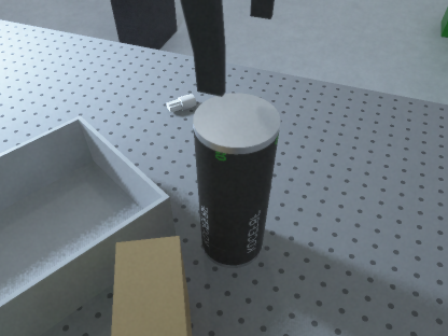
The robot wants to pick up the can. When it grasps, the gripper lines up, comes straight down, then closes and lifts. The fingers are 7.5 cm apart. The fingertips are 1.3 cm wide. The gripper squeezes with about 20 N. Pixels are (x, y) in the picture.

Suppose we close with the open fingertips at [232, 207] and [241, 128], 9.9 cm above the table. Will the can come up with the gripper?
Yes
